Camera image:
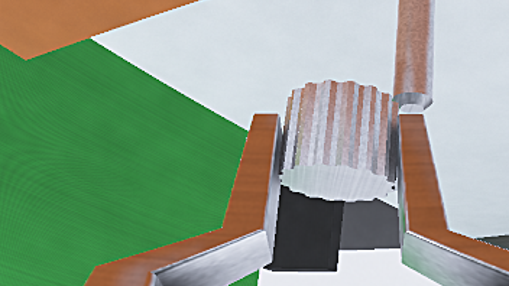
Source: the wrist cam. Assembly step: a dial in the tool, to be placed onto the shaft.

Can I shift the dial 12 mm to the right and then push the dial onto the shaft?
Yes. It's already straight, so go ahead.
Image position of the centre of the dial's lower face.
(343, 106)
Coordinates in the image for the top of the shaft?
(412, 109)
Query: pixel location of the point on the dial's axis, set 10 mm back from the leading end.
(338, 158)
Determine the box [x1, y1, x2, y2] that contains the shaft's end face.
[400, 103, 423, 113]
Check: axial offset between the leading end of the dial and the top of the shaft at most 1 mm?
Yes
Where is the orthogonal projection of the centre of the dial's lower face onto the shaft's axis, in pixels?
(411, 110)
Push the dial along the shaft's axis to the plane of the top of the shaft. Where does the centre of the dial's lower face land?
(343, 104)
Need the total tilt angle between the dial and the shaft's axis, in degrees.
1°
